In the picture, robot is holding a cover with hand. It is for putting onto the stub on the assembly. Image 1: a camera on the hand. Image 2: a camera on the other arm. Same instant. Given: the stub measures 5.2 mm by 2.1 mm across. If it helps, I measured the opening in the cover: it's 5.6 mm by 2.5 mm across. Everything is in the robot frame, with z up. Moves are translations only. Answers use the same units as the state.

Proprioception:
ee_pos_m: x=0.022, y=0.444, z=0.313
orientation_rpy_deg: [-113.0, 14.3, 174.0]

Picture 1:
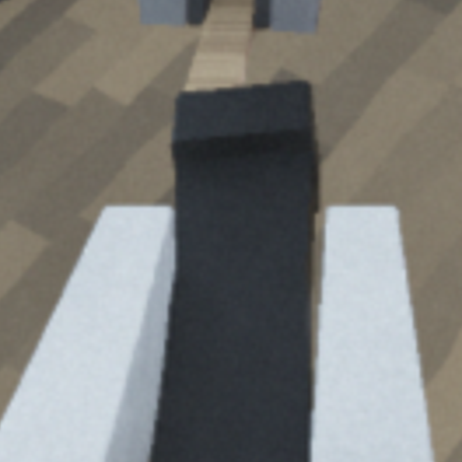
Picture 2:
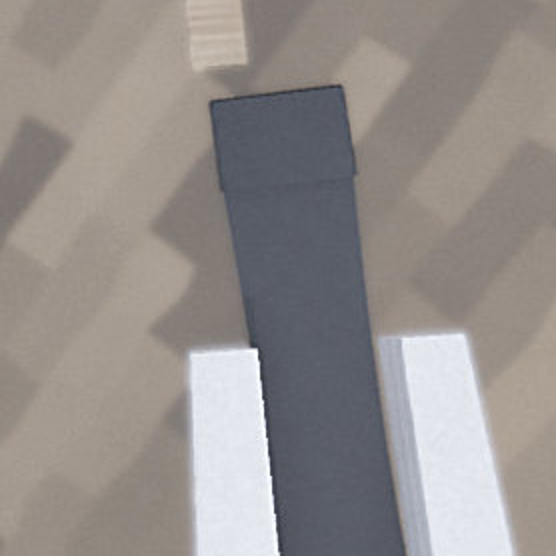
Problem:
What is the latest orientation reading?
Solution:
[-113.0, 14.3, 174.0]
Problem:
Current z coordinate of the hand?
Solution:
0.313
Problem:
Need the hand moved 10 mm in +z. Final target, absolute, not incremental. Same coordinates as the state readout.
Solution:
x=0.022, y=0.444, z=0.323
